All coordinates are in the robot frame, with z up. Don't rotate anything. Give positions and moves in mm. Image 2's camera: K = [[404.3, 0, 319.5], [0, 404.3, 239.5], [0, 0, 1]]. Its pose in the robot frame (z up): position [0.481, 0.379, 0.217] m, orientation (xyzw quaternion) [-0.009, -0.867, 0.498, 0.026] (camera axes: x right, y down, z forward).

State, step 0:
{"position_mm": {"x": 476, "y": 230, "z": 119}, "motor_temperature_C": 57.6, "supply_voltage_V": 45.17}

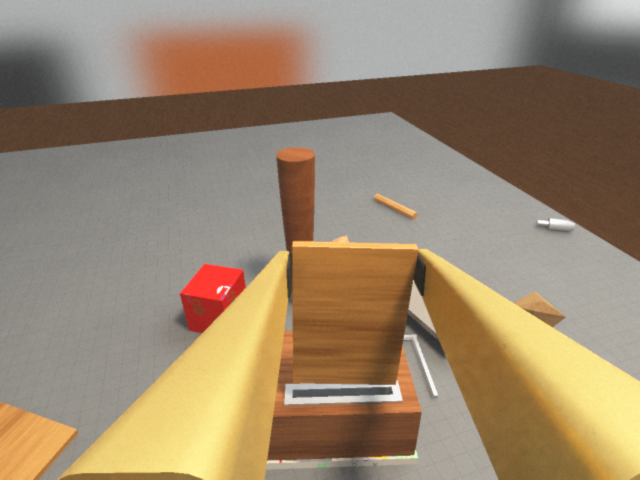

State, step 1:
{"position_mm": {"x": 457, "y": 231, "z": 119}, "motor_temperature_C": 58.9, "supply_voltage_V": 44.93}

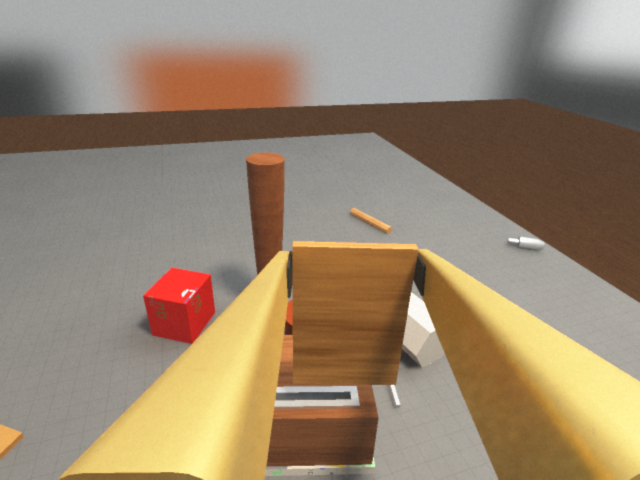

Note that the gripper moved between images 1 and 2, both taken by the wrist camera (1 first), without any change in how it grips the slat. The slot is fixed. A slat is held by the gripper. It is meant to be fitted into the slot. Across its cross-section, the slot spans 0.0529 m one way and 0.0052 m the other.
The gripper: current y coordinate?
231
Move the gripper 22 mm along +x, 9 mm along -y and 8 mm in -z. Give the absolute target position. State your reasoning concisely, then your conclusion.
Now at {"x": 457, "y": 231, "z": 119}
Move by {"x": 22, "y": -9, "z": -8}
x: 457 + 22 = 479
y: 231 - 9 = 222
z: 119 - 8 = 111
Answer: {"x": 479, "y": 222, "z": 111}
